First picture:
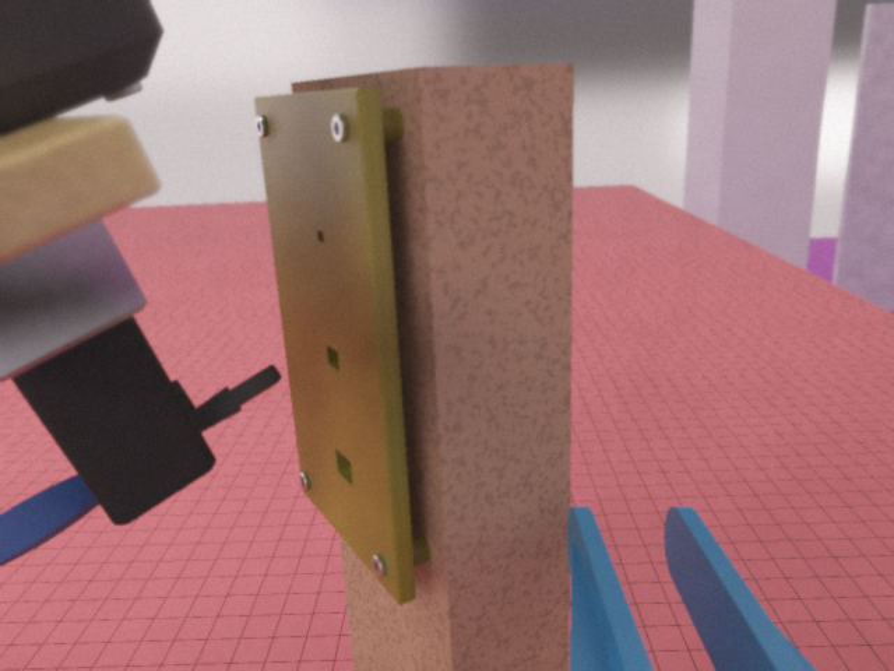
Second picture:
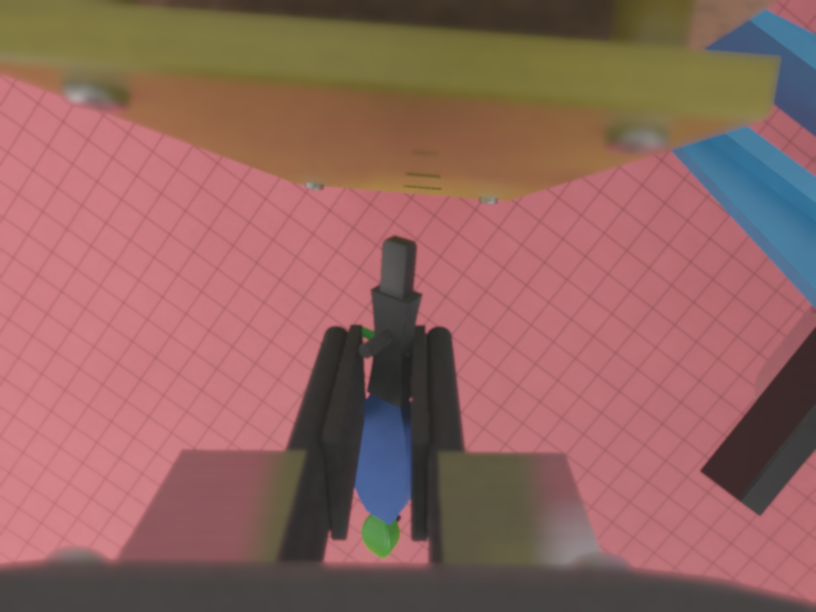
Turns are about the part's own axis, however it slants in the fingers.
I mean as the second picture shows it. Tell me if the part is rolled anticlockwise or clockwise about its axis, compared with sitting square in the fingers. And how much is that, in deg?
32° clockwise
